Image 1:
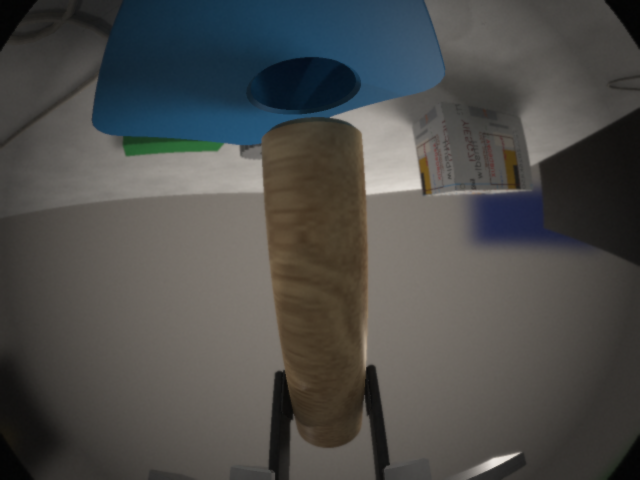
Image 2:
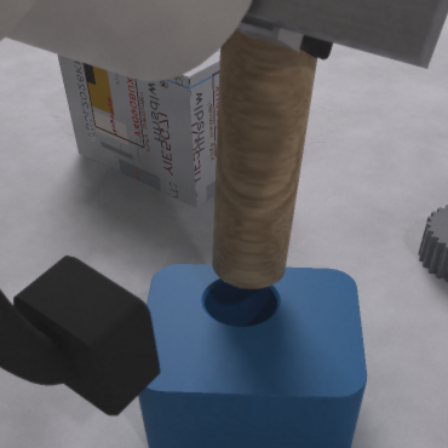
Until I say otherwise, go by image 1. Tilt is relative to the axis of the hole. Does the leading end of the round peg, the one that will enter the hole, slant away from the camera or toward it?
toward
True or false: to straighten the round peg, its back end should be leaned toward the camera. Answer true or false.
true
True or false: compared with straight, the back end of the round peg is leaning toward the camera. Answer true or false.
false
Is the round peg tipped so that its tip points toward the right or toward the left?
Its tip points toward the right.
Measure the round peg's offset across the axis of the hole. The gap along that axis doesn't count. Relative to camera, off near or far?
Far
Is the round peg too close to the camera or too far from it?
Too far
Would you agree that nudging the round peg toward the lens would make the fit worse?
No
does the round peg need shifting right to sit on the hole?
no
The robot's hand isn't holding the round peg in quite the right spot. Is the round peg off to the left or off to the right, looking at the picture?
It's off to the right.
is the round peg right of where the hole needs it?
yes
